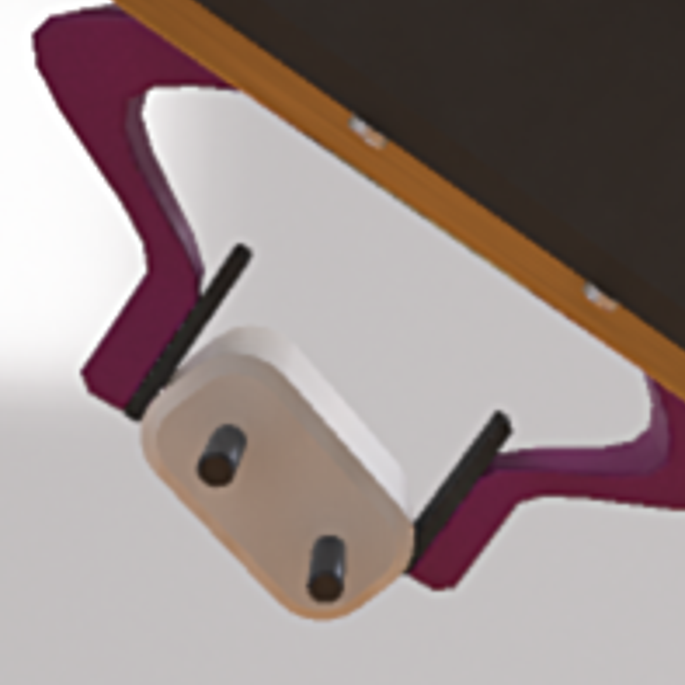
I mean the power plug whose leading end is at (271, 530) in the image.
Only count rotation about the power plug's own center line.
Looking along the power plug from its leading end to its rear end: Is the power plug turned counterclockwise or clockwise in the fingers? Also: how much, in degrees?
clockwise, 17 deg
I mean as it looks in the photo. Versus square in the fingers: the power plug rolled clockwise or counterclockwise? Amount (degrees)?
clockwise, 17 deg
